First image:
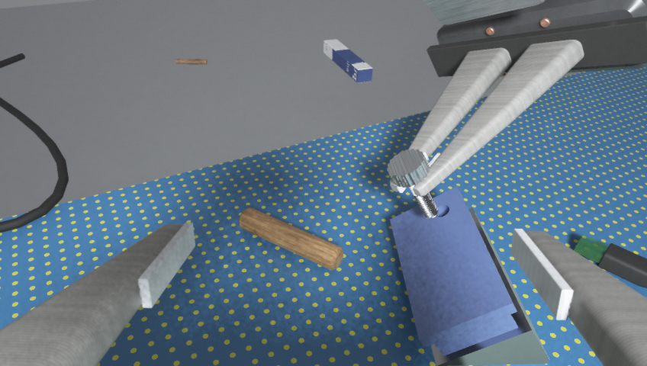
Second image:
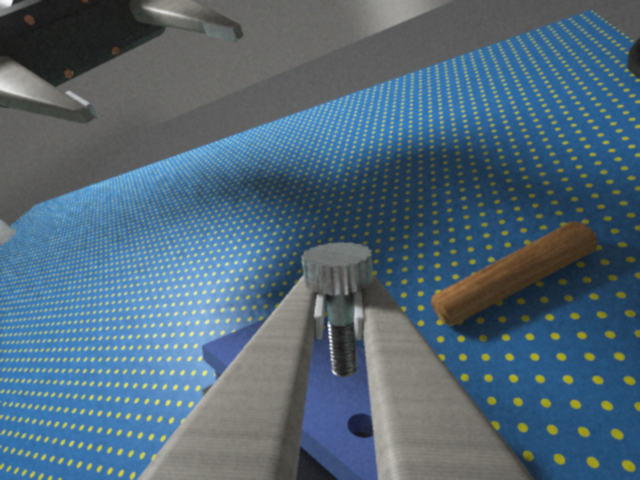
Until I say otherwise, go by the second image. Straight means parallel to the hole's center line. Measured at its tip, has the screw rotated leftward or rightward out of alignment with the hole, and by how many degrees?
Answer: Rightward, 4.2°

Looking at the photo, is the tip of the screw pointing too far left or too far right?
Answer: It's pointing too far right.

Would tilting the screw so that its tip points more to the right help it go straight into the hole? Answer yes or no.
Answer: no

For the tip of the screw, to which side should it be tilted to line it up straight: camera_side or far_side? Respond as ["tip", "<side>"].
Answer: ["tip", "camera_side"]

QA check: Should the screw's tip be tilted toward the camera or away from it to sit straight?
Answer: The tip should be tilted 2.7° toward the camera.

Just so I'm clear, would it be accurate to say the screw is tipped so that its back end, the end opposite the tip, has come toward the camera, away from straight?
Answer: Yes

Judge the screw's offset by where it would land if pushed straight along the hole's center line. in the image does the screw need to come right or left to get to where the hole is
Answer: right

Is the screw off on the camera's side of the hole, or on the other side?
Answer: the other side

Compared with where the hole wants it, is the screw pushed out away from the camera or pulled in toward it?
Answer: Pushed out
